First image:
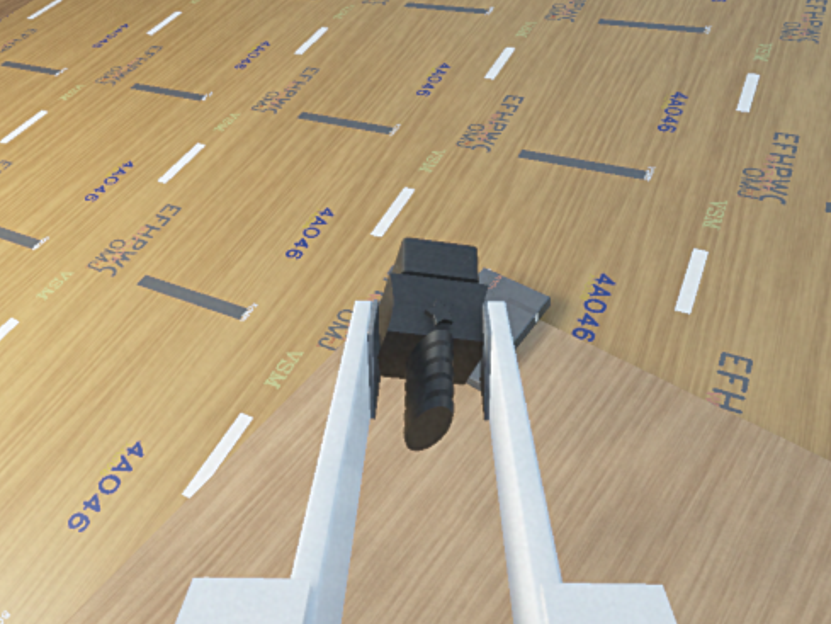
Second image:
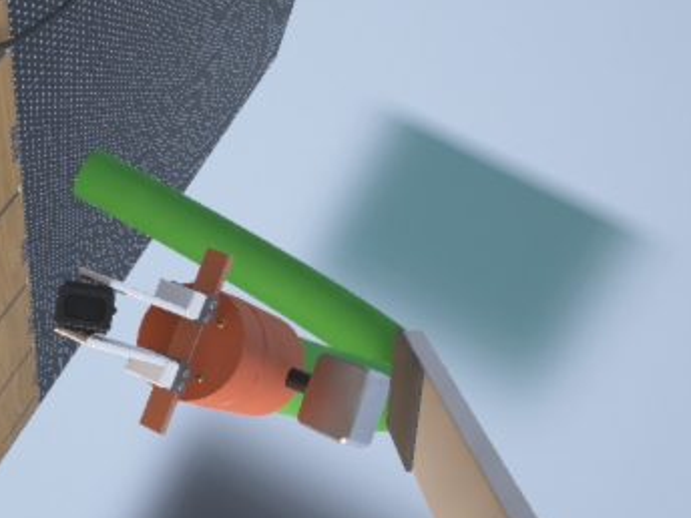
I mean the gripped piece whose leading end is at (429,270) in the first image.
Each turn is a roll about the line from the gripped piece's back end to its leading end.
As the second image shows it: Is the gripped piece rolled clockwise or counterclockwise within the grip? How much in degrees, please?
Counterclockwise, 13°
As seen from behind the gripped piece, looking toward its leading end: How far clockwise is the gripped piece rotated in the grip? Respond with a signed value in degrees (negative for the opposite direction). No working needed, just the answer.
13
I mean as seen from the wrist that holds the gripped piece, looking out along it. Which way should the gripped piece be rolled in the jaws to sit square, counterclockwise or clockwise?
Counterclockwise
